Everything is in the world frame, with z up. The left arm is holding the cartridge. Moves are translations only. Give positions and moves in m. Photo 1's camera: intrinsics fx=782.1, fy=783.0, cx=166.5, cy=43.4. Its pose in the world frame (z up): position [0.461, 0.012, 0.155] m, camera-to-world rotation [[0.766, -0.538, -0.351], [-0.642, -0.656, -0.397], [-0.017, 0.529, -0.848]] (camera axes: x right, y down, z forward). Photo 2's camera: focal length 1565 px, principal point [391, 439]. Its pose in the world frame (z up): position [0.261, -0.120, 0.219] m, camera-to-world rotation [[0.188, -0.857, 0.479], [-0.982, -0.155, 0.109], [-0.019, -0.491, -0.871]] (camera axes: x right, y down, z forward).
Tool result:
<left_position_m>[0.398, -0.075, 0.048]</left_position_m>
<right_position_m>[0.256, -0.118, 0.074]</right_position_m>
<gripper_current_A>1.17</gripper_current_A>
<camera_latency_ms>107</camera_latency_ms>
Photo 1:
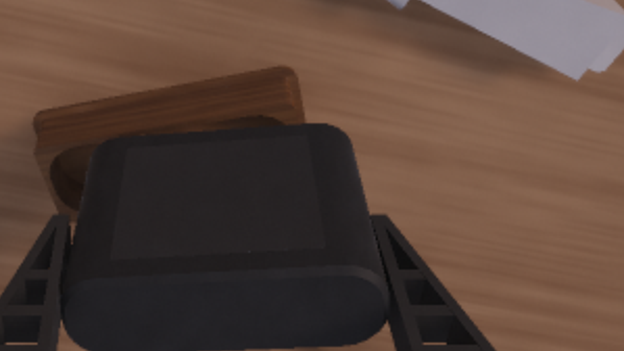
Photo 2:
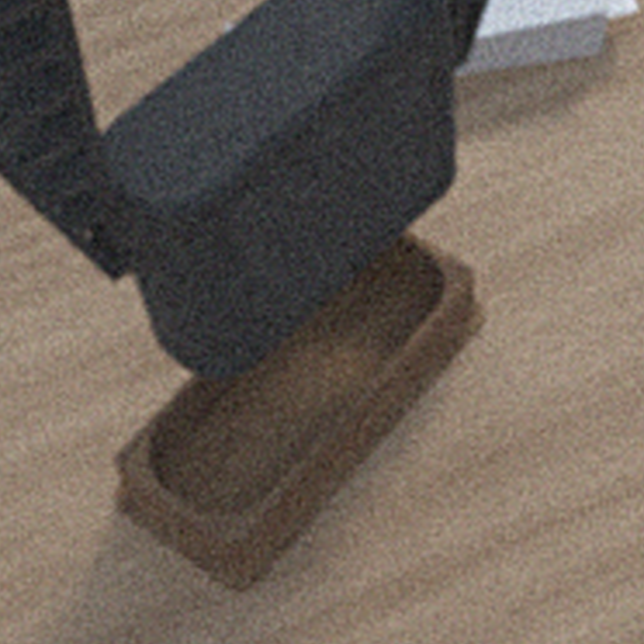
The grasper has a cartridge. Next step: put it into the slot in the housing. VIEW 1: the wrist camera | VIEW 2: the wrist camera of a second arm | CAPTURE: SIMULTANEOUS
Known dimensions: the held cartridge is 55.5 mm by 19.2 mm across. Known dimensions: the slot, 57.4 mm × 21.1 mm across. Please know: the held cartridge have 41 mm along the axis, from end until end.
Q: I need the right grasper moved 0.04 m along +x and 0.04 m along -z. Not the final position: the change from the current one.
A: [0.040, 0.000, -0.040]
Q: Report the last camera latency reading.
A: 107 ms
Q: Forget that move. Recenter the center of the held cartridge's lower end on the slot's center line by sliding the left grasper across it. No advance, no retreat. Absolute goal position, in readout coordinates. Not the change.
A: [0.384, -0.076, 0.048]
